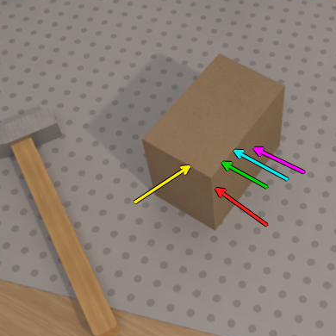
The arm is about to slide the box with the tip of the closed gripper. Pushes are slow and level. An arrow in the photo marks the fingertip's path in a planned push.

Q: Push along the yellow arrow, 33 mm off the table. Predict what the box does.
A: It slides along with almost no turn.
